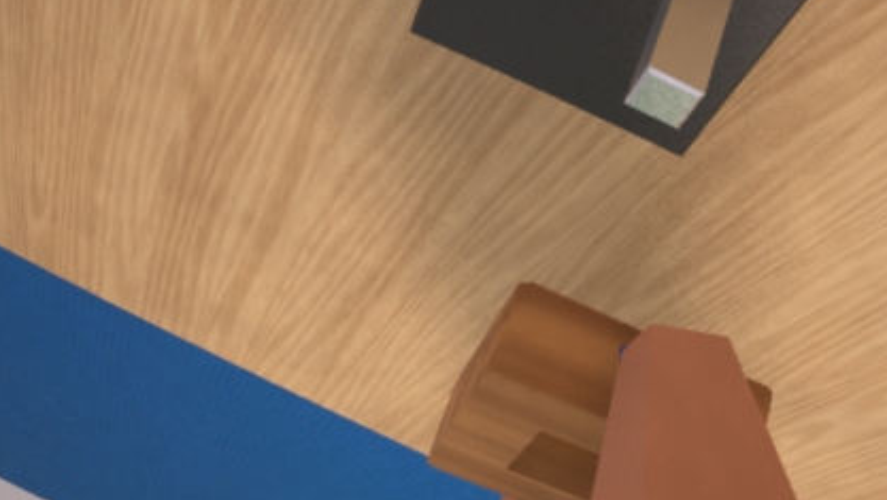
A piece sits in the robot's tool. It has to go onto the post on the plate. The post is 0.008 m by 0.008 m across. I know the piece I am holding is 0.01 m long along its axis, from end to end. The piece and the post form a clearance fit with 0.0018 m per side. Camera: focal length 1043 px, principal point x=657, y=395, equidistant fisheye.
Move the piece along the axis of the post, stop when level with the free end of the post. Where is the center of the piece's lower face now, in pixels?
x=695, y=81

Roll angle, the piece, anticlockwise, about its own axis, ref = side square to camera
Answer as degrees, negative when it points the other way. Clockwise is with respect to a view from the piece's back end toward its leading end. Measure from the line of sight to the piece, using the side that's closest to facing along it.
-14

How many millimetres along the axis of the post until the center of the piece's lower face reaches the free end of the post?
44.8 mm

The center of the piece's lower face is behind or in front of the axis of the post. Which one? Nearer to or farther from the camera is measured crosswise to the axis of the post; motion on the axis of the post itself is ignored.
In front

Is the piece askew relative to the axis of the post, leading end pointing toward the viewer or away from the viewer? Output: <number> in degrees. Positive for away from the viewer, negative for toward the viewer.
0

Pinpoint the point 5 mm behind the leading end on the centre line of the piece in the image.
x=590, y=430

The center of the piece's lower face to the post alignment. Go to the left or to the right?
Left

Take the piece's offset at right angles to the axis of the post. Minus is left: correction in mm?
-3.1 mm

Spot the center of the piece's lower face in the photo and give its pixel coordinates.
x=603, y=386

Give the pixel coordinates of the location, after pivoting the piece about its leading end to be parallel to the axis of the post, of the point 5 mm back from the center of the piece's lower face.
x=590, y=430

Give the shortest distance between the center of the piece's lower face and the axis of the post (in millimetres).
6.0 mm
